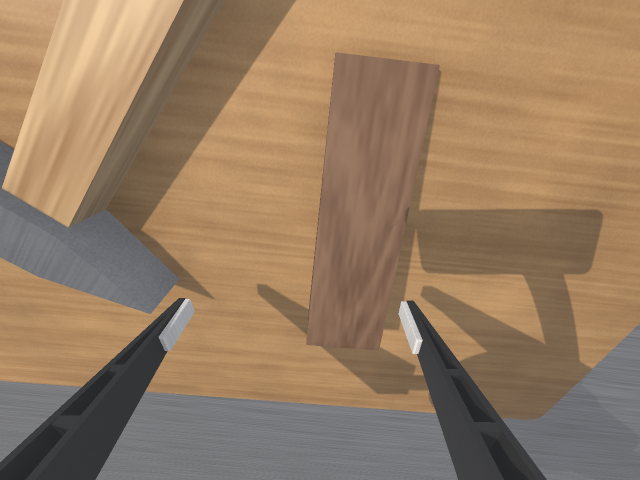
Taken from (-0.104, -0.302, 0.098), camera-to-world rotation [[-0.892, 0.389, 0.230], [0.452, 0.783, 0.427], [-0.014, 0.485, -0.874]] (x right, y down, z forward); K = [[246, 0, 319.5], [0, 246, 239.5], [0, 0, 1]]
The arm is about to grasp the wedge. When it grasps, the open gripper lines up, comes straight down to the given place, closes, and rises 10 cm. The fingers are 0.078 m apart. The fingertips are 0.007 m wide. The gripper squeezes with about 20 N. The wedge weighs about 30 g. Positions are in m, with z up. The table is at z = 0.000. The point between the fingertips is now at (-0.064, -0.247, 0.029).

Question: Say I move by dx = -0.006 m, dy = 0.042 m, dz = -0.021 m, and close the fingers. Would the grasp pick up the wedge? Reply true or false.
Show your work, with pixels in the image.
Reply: Open fingertips: (275, 326) and (425, 327)
Their height above the table: 0.008 m
Way in: clear.
The fingers overlap it by 0.016 m from their tips.
They only catch its edge, so the first finger pushes it aside.
Answer: false

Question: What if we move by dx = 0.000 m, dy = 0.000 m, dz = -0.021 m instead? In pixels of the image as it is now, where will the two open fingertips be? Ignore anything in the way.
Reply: (214, 271) and (386, 273)

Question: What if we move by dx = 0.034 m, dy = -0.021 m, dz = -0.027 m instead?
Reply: (134, 257) and (299, 258)

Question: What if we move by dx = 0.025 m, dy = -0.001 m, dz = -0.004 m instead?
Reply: (151, 315) and (338, 317)

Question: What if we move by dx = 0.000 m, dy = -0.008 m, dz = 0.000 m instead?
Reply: (179, 291) and (392, 293)
